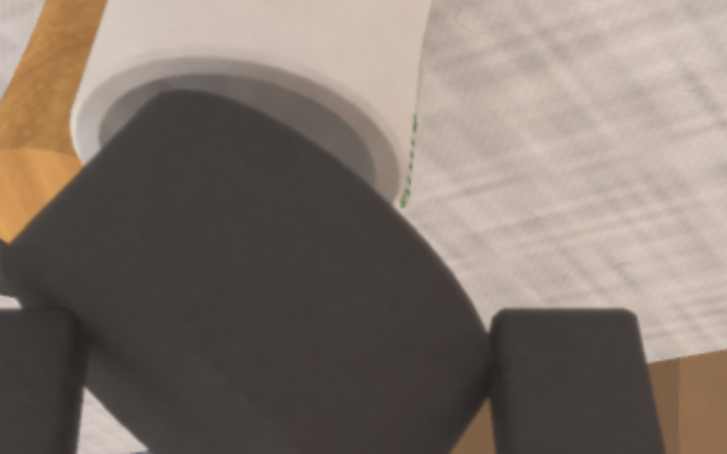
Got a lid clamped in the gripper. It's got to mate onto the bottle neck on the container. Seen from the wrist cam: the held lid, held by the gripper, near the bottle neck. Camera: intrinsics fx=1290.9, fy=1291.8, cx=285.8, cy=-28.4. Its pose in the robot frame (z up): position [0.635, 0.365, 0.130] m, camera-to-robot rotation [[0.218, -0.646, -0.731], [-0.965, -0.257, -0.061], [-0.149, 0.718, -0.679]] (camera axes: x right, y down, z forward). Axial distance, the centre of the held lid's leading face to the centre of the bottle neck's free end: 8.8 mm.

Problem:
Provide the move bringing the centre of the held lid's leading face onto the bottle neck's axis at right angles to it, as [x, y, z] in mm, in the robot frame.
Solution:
[-3.4, 7.1, 0.0]
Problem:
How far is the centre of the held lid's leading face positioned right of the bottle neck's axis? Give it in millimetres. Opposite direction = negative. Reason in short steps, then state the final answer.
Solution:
Leading end at (309, 251), bottle neck at (236, 163)
Gap along the axis ≈ 8.8 mm
Pushed straight on, it lands at (323, 162)
Its miss has a component of 85.4 px right
Scale that way ≈ 11.55 px/mm
Offset = 85.4 / 11.55 = 7.4 mm
Answer: 7.4
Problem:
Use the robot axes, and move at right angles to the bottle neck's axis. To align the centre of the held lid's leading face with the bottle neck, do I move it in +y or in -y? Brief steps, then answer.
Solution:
Move right ≈ -7.4 mm, along [0.11, -0.99, 0.00]
Move away from the camera ≈ 2.6 mm, along [-0.99, -0.11, 0.00]
y: -7.4 × -0.99 + 2.6 × -0.11 = 7.0 mm
Answer: +y
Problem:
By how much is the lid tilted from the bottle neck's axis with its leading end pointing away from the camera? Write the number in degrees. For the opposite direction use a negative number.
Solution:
-9
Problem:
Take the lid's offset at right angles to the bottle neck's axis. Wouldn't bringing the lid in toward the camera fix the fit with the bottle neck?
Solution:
No
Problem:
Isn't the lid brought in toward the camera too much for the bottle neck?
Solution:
Yes
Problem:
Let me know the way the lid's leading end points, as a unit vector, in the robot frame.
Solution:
[0.18, -0.46, -0.87]
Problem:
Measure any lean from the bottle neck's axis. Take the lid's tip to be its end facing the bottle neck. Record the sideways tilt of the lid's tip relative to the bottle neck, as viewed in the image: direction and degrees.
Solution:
Right, 28°
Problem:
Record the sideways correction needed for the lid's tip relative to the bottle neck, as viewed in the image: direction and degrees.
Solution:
Left, 28°
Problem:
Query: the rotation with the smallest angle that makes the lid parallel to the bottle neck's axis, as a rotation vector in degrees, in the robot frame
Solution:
[27, 11, 0]
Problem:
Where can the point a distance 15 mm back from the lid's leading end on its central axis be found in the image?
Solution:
(189, 396)
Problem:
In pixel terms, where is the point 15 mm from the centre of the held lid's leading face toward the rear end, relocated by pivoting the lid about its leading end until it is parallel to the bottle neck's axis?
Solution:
(281, 428)
